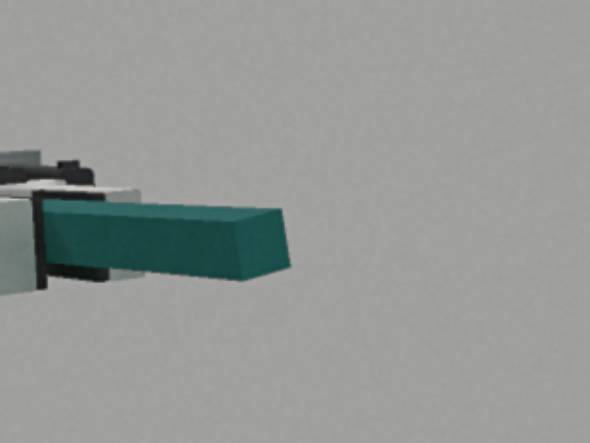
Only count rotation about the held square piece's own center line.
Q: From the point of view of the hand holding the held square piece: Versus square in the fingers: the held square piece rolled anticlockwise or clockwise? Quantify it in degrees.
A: 7° clockwise
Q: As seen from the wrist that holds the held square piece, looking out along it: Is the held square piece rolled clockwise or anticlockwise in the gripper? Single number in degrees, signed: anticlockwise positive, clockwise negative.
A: -7
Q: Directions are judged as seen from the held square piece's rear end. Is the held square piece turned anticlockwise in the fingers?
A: No
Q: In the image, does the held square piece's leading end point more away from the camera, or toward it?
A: Toward
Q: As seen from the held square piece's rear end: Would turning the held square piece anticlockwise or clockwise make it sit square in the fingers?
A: Anticlockwise
